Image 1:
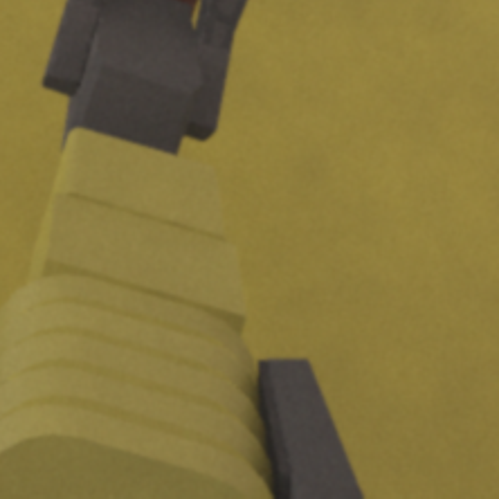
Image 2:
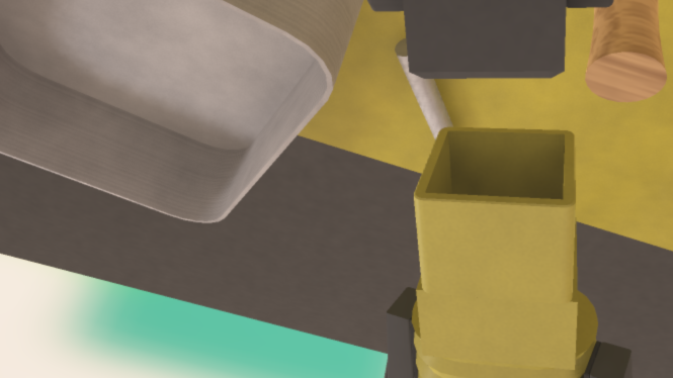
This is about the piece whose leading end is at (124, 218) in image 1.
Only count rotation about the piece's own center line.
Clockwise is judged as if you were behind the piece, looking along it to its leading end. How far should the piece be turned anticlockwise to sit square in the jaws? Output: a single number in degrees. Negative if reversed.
16
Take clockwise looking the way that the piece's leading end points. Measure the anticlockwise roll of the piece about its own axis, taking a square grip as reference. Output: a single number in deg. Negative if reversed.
-16
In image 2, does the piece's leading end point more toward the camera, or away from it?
Toward
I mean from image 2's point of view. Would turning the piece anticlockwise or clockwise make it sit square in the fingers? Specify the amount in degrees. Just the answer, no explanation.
Clockwise, 16°
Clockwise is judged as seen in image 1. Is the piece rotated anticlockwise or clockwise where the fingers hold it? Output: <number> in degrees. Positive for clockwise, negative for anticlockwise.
16
